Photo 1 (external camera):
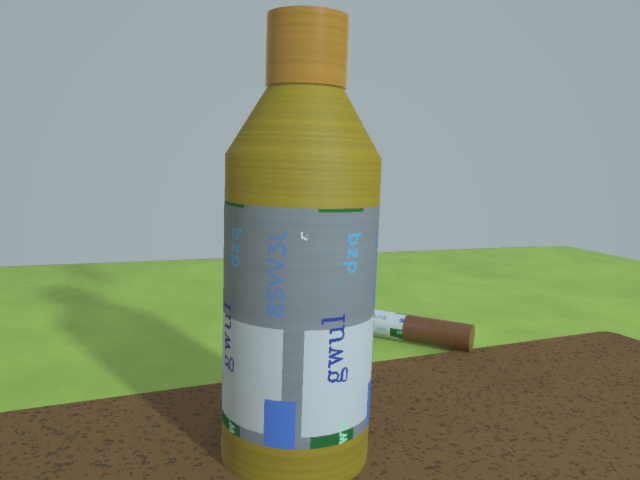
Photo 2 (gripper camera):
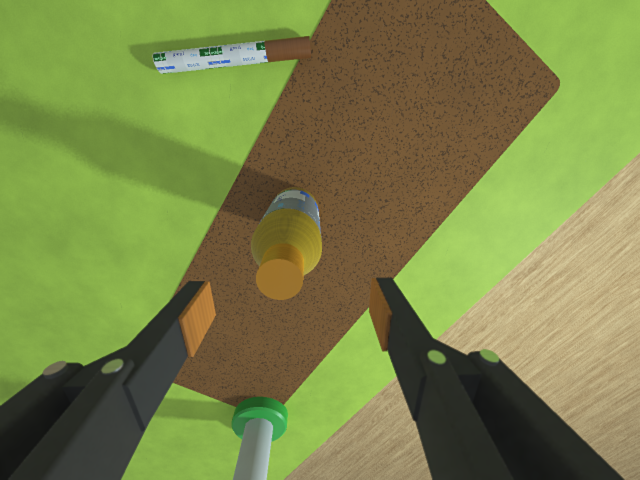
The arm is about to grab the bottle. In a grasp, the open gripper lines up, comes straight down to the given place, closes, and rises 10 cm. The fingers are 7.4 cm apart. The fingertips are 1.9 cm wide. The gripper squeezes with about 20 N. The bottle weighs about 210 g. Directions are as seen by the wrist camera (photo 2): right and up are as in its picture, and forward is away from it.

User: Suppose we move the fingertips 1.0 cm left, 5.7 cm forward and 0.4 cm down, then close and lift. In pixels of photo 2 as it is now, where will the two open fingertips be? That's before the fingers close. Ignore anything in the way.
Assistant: (232, 284) and (339, 282)

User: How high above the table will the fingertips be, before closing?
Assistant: 13.5 cm

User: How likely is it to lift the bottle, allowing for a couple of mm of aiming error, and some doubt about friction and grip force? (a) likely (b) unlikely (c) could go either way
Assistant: c

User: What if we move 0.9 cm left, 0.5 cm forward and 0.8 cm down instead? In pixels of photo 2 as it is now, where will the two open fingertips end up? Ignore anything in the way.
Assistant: (200, 312) and (350, 309)

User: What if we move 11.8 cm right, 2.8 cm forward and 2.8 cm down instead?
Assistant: (437, 335) and (561, 332)
